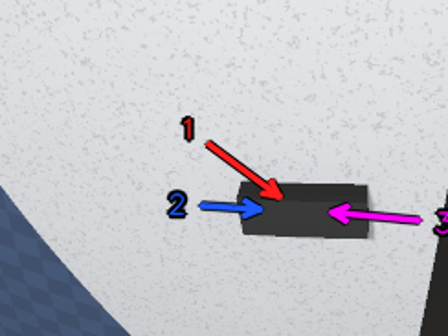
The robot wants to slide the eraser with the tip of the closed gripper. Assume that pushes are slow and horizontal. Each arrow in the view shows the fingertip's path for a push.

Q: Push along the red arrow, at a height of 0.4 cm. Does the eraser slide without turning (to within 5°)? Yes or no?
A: No
